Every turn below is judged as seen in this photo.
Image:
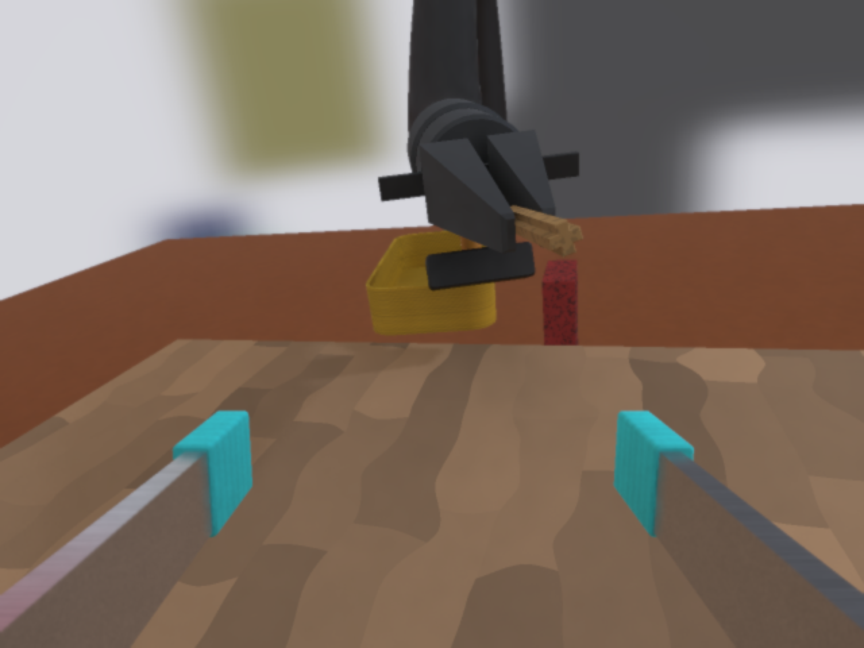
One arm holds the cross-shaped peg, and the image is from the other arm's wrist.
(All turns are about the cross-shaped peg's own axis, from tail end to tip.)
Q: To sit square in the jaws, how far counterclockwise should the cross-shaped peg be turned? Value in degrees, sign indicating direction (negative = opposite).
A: -13
